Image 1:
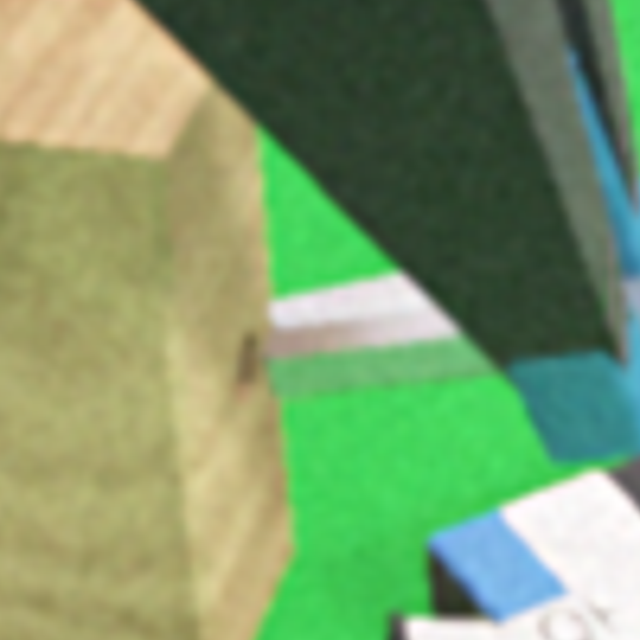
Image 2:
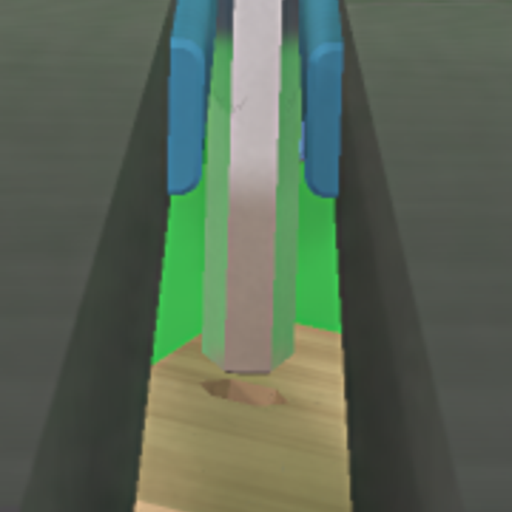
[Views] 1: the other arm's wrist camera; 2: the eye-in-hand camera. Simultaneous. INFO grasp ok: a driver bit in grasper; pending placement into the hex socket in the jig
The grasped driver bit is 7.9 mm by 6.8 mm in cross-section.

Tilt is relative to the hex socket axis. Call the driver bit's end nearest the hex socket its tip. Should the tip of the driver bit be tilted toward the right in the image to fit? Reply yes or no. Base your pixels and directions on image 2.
no
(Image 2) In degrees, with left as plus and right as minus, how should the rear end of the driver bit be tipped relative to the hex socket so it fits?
-8°
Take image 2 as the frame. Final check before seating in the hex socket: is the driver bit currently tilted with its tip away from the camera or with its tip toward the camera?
It is tilted with its tip 13° away from the camera.
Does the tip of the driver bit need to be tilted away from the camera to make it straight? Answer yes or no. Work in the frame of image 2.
no
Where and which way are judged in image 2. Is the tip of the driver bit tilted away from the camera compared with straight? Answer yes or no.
yes
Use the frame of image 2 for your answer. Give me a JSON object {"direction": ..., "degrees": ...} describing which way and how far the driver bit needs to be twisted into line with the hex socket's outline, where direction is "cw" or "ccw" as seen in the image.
{"direction": "cw", "degrees": 15}
